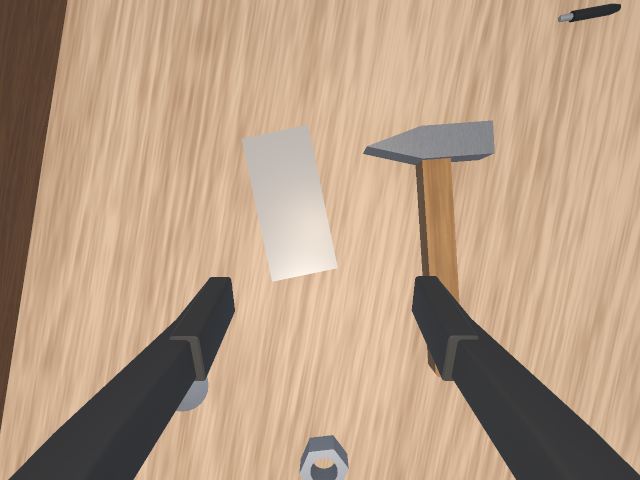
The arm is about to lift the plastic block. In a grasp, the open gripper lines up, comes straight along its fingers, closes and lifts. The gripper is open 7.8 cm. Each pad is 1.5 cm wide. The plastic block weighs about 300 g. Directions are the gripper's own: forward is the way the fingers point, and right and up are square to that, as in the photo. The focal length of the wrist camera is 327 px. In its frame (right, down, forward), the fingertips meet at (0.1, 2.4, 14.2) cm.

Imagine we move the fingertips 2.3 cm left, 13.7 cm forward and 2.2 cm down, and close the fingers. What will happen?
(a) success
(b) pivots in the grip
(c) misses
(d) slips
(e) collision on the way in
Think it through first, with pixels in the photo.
Open fingertips: (249, 233) and (341, 232)
Their height above the table: 2.7 cm
Way in: clear.
The fingers overlap it by 3.9 cm from their tips.
Width at the pads: 5.4 cm
Once gripped, the pads press on it about 5° from head-on.
Weight: about 300 g
Center of mass: (293, 206)
The pads can hold that.
Answer: a

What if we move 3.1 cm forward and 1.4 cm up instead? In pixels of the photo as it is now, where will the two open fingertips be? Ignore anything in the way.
(246, 238) and (399, 238)

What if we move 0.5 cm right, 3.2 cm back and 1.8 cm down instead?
(230, 383) and (445, 383)
